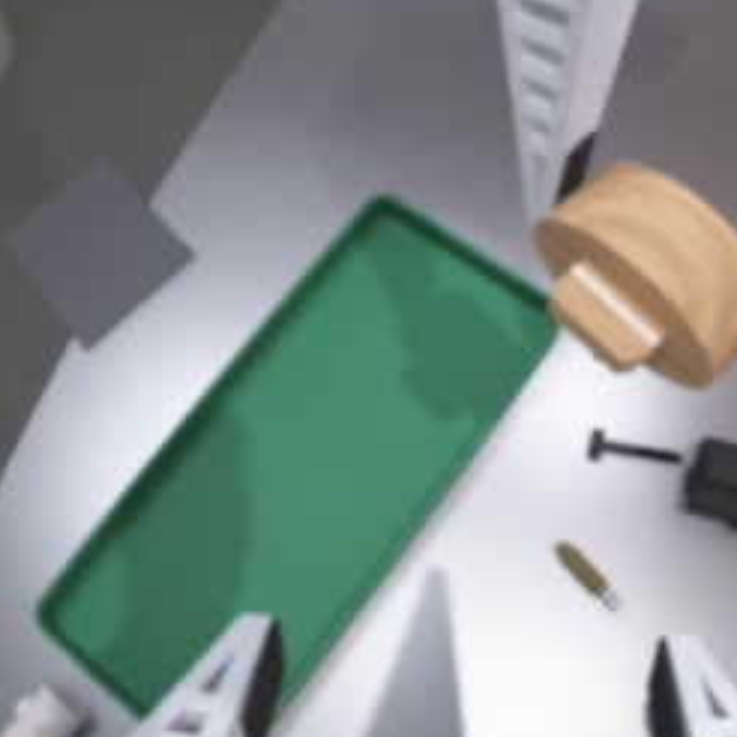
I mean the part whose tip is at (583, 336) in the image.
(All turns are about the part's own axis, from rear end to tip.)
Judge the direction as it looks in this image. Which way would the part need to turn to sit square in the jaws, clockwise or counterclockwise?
Counterclockwise
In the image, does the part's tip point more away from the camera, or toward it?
Toward
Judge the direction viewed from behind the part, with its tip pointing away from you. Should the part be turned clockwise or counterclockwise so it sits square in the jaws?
Clockwise
